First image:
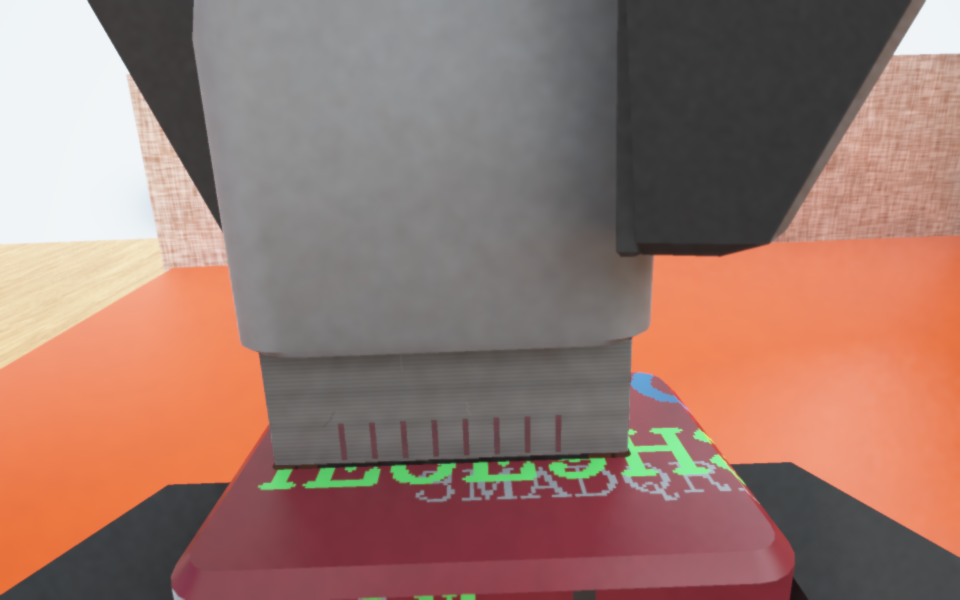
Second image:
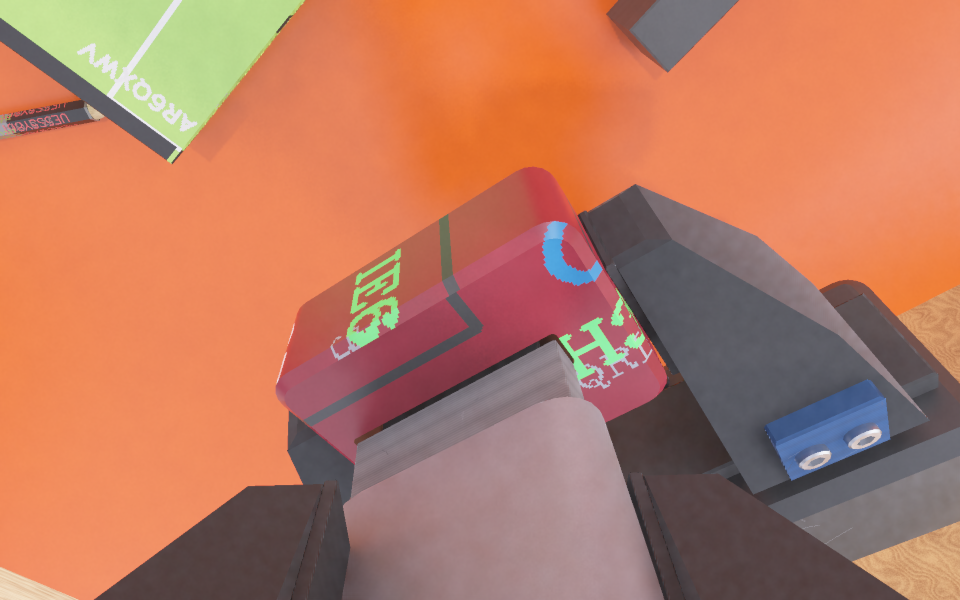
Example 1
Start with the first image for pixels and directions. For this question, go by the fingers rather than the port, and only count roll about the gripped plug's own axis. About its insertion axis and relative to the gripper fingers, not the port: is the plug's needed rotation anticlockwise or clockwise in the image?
clockwise
